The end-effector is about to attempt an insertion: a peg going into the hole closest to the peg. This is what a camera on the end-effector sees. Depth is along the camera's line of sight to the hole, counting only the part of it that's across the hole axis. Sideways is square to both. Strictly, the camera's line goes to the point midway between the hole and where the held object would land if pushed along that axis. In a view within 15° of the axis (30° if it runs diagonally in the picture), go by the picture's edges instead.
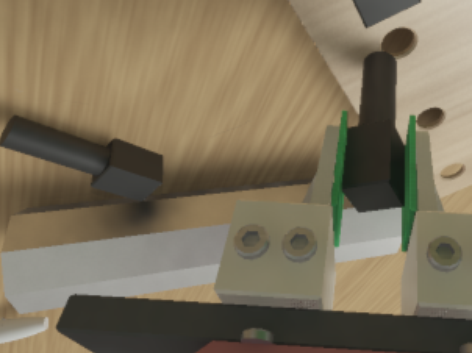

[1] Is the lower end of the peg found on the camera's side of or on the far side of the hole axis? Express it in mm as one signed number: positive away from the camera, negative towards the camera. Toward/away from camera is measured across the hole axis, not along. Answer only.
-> 2
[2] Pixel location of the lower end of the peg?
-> (380,63)
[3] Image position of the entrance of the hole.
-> (399,43)
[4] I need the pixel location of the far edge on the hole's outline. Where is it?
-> (404,55)
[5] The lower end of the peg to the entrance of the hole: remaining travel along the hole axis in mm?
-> 2 mm
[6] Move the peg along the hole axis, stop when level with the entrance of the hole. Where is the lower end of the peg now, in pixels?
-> (378,60)
